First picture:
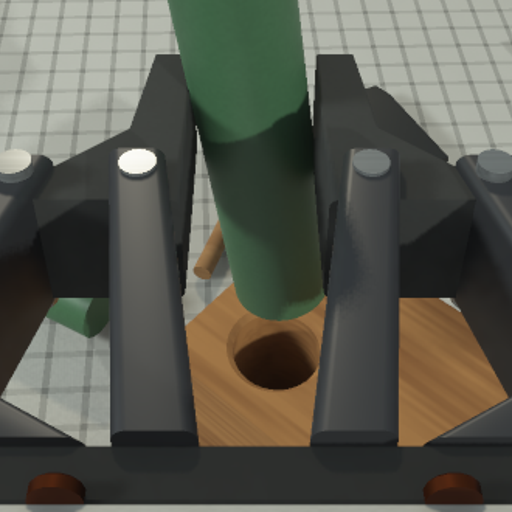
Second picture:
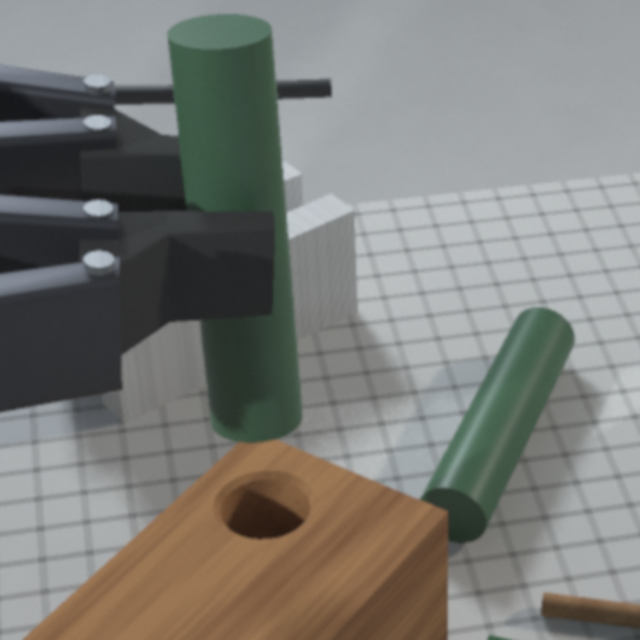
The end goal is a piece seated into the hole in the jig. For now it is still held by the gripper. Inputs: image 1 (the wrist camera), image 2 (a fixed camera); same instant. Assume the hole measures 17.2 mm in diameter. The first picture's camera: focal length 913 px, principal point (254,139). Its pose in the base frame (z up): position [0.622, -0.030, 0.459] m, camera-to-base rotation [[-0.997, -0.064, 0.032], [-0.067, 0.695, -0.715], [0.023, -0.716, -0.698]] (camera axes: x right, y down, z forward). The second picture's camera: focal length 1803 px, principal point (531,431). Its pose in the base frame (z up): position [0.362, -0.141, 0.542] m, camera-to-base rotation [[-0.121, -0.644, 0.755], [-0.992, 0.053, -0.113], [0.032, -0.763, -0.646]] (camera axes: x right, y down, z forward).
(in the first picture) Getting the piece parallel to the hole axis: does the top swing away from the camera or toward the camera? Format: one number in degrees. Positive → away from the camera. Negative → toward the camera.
1
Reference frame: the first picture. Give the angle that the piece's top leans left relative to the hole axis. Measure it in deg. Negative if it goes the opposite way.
8
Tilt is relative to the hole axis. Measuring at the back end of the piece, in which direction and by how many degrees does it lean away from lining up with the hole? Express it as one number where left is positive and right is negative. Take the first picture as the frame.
+8°
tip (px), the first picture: (281,280)
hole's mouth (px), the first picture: (276,347)
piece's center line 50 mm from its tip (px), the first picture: (244,66)
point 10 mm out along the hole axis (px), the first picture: (279,317)
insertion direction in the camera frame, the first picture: [-0.02, 0.72, 0.70]
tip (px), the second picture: (256,418)
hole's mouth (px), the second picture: (265,504)
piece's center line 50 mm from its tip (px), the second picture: (232,168)
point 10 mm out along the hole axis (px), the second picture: (261,465)
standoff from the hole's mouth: 21.5 mm
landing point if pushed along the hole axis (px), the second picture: (264,504)
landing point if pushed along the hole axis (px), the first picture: (276,347)
